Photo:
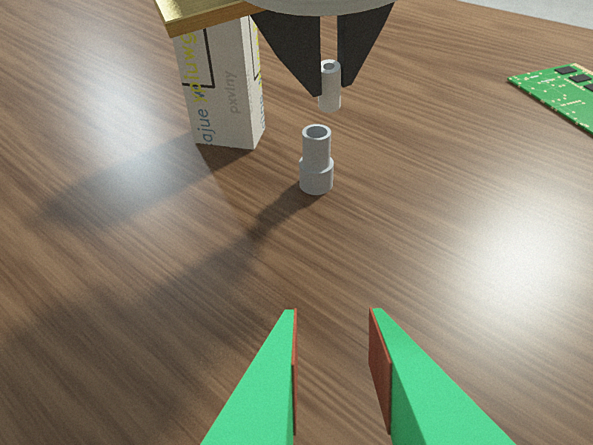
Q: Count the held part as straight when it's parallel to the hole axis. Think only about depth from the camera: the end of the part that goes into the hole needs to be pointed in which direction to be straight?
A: Toward the camera
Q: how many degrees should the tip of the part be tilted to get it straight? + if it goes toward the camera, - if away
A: +10°
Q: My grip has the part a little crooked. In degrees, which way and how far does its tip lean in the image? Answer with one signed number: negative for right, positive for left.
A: -2°
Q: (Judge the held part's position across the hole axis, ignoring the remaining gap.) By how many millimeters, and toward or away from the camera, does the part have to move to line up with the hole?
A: 2.4 mm toward the camera.
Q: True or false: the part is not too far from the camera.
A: False
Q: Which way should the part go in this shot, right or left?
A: It should go left.
